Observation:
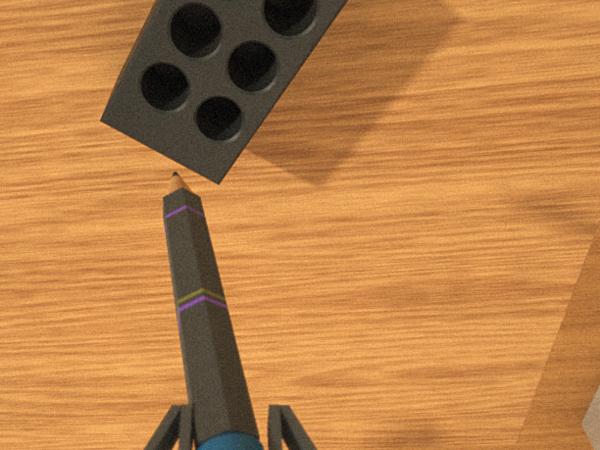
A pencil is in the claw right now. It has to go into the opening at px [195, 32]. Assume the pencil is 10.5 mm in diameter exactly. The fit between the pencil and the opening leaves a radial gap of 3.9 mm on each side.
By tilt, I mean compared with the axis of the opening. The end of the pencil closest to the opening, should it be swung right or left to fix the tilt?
It should be swung right.

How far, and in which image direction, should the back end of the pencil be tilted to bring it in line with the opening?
9° to the left

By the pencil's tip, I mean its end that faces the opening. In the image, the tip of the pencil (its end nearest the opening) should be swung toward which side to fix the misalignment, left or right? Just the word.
right

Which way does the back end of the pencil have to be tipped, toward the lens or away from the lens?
Away from the lens

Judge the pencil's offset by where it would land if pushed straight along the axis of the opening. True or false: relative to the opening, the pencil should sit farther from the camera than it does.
False

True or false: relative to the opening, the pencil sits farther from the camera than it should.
True
